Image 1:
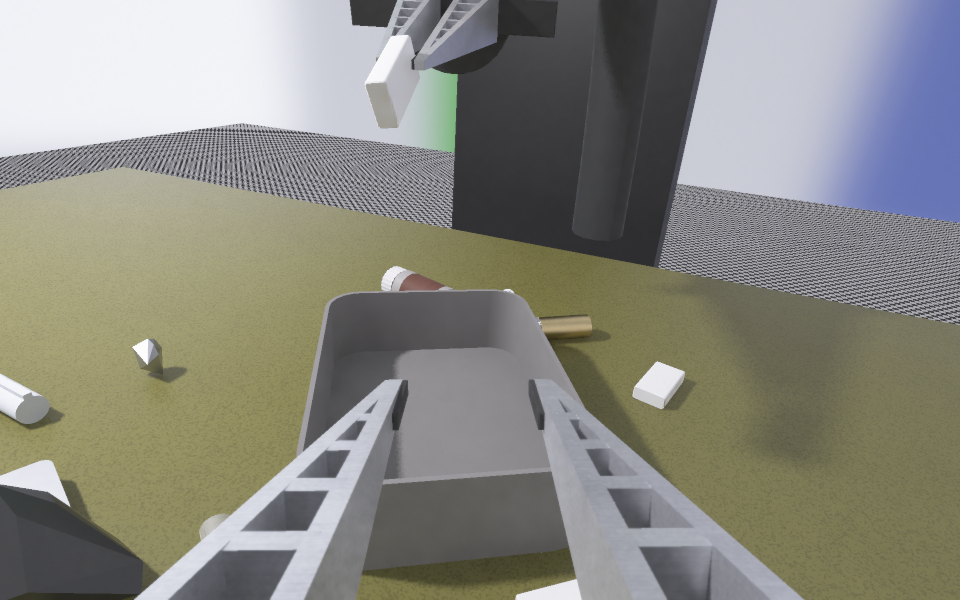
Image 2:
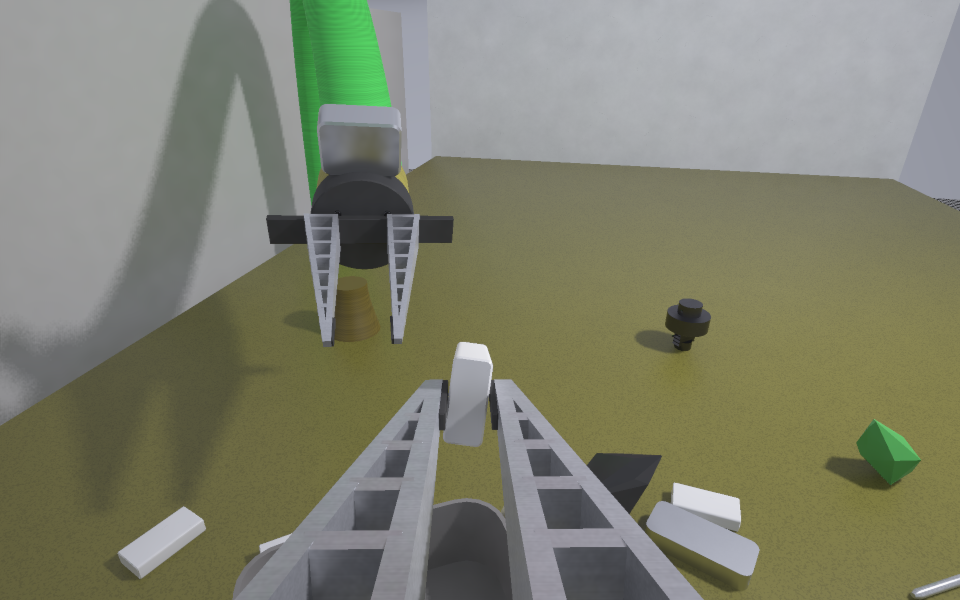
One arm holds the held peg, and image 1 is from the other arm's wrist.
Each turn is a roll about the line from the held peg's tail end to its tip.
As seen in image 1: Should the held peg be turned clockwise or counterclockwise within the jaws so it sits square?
Clockwise
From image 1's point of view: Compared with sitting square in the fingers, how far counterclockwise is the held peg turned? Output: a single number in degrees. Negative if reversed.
8
